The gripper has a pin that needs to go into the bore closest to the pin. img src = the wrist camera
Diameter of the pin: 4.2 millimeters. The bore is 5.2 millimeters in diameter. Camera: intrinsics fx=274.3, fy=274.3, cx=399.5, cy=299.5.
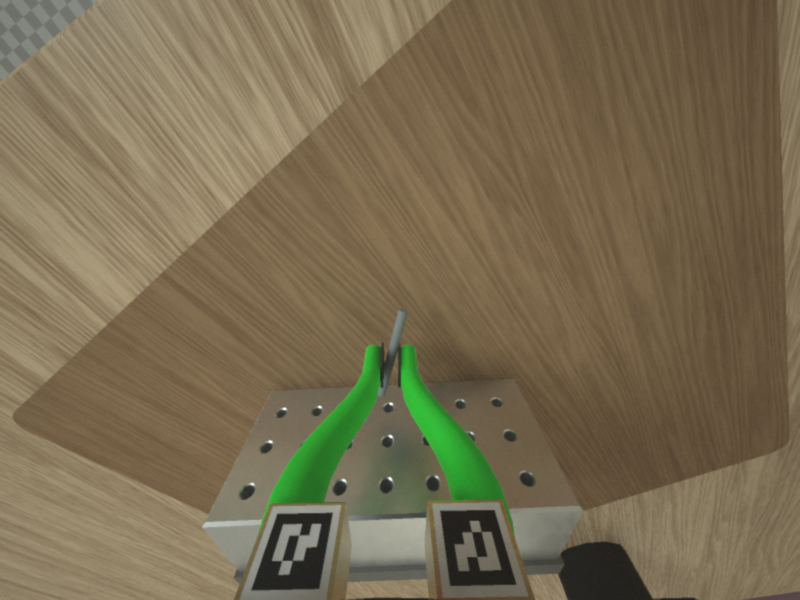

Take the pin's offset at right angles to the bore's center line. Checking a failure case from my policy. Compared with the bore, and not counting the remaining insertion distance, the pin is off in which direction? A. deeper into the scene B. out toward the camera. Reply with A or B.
B
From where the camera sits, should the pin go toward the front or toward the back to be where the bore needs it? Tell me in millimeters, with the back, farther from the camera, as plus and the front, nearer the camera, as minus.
+2.3 mm
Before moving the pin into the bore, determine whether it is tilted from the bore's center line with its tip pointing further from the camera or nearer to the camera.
Nearer
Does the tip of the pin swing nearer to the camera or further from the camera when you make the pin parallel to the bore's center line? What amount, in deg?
5° further
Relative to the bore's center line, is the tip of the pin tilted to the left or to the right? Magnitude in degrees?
18° left
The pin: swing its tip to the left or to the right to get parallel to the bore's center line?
Right
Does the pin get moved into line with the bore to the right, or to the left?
right
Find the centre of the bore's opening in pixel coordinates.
(388, 407)
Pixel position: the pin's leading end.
(381, 393)
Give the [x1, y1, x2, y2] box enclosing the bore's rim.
[383, 403, 393, 411]
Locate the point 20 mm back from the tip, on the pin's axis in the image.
(390, 358)
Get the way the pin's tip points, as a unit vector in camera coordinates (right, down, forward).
[-0.24, 0.90, 0.36]
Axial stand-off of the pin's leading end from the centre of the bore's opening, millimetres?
13.1 mm
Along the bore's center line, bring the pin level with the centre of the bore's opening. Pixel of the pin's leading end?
(383, 412)
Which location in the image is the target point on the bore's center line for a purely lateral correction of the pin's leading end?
(386, 389)
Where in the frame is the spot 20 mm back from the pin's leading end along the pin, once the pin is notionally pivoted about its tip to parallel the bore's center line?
(377, 361)
